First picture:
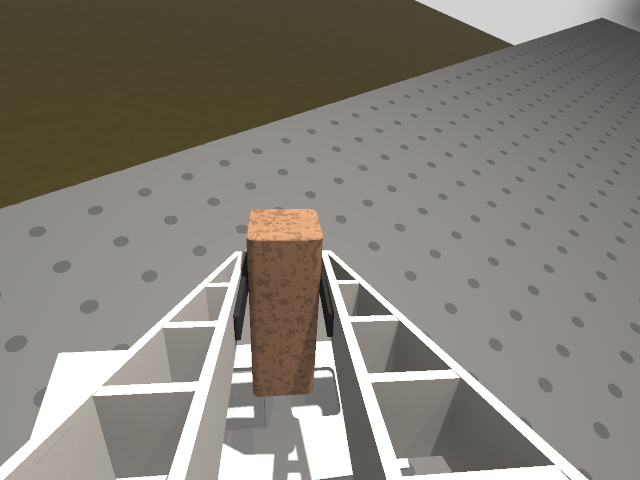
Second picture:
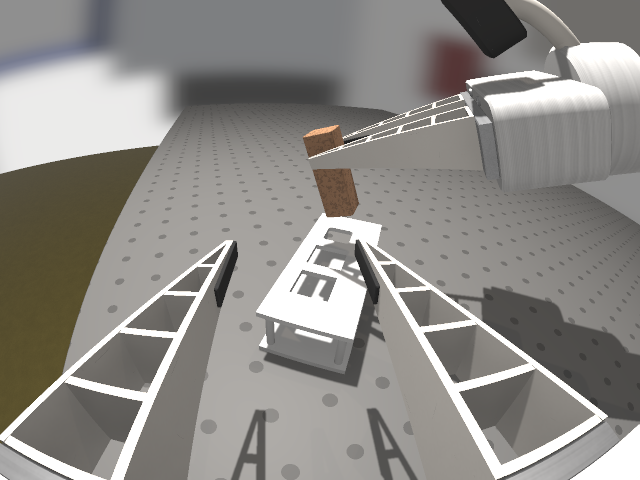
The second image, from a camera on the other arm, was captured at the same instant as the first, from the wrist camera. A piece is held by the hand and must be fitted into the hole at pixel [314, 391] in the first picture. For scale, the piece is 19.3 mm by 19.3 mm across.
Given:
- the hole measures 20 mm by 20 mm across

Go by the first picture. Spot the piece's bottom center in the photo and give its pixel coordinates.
[282, 372]

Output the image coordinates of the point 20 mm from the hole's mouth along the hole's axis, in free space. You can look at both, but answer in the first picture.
[323, 370]

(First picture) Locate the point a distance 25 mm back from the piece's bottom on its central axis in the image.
[283, 313]

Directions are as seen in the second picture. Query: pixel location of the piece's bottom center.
[343, 210]

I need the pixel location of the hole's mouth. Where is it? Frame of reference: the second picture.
[338, 235]

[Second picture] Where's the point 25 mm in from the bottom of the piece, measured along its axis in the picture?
[333, 176]

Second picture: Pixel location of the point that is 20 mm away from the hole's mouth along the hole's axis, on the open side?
[341, 212]

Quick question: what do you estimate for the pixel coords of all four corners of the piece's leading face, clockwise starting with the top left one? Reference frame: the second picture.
[334, 205], [359, 202], [352, 215], [325, 218]

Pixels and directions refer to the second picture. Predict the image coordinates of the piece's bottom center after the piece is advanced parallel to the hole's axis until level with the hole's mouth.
[338, 246]

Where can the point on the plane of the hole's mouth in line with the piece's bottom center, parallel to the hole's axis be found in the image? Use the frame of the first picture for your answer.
[273, 403]

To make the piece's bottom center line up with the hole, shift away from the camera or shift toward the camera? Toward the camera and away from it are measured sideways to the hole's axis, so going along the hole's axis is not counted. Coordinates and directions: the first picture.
Away

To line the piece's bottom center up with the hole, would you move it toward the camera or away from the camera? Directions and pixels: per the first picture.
Away

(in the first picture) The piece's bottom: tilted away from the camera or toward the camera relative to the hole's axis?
Toward

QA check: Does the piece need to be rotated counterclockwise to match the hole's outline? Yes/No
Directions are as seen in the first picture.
Yes

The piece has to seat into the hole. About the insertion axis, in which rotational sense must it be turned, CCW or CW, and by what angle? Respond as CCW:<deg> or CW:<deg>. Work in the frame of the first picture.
CCW:4

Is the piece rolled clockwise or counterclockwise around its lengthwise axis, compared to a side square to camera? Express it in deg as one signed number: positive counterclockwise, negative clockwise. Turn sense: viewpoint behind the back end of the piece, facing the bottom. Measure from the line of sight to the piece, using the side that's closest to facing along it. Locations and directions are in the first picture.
2

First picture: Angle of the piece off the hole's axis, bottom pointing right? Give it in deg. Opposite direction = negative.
13
